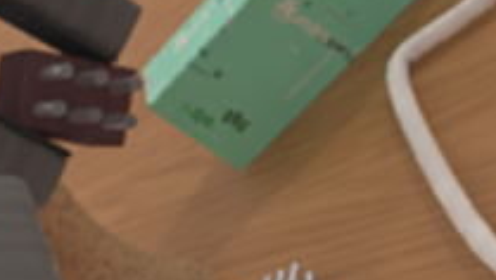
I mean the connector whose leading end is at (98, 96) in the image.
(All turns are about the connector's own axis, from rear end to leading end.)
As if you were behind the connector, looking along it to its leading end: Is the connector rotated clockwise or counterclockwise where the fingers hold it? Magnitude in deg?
Clockwise, 17°

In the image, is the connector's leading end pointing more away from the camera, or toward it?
Toward
